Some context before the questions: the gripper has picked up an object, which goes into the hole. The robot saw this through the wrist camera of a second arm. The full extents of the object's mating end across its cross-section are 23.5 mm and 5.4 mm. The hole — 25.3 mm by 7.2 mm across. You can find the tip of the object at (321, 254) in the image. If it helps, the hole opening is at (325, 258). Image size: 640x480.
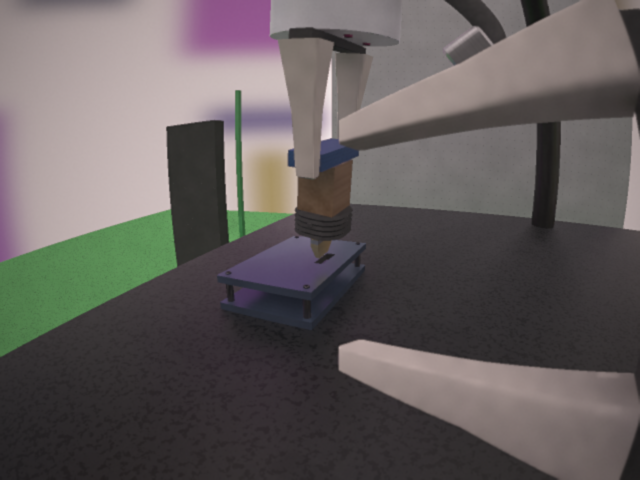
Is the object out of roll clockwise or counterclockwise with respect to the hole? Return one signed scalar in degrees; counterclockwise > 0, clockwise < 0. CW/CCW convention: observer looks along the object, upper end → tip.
-5

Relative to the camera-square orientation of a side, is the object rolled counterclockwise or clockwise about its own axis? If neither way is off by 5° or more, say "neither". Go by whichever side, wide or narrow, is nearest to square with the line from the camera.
Clockwise

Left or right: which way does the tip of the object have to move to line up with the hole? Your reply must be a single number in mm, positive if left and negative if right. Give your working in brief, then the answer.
Tip at (321, 254), hole at (325, 258)
Gap along the axis ≈ 8.0 mm
Pushed straight in, it lands at (322, 265)
Its miss has a component of 3.1 px left
Scale that way ≈ 1.4 px/mm
Offset = 3.1 / 1.4 = 2.2 mm
Final answer: -2.2

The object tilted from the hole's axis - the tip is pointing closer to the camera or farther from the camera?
Farther

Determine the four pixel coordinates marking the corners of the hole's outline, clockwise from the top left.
(313, 263), (327, 253), (335, 254), (322, 264)

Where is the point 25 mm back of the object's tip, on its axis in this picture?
(323, 220)

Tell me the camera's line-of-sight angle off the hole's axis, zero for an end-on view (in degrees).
72

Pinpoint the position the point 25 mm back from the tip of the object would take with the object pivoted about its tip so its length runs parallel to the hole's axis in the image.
(321, 218)
